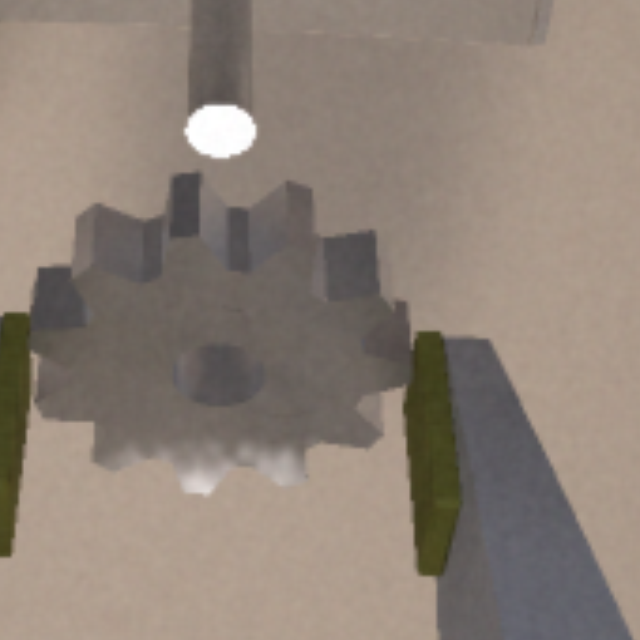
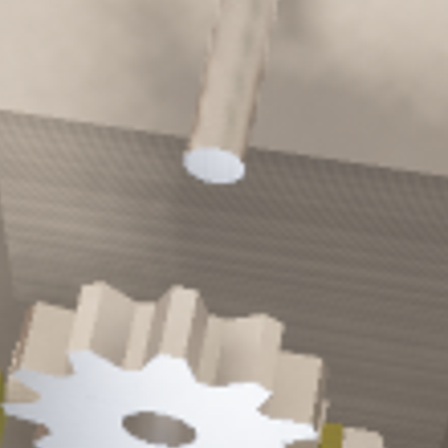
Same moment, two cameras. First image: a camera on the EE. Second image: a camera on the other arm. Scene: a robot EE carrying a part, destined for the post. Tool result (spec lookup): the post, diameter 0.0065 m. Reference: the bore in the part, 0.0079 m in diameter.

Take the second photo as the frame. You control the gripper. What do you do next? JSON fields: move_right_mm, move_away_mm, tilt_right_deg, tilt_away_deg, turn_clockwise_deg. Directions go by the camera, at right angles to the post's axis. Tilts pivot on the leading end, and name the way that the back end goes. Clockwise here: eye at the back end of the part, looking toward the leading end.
{"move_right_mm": 0.0, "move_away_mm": -0.3, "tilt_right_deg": 0, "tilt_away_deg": 0, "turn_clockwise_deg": 0}

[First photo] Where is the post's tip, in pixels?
(220, 130)

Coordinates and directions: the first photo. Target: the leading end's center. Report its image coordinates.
(219, 312)

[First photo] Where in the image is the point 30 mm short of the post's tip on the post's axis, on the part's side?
(218, 361)

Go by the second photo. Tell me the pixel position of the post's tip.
(214, 165)

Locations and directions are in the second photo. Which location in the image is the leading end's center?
(173, 365)

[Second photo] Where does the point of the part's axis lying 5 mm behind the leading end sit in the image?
(164, 408)

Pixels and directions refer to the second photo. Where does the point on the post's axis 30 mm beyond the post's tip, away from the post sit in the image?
(163, 412)

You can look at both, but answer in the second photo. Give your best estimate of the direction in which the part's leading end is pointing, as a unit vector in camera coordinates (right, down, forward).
[0.19, -0.88, 0.42]

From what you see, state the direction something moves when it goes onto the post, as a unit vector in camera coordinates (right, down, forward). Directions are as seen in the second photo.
[0.19, -0.88, 0.43]

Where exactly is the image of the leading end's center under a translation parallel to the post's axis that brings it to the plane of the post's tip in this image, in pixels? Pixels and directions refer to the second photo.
(213, 167)

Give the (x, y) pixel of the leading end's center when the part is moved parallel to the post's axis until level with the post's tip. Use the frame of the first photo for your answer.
(221, 128)
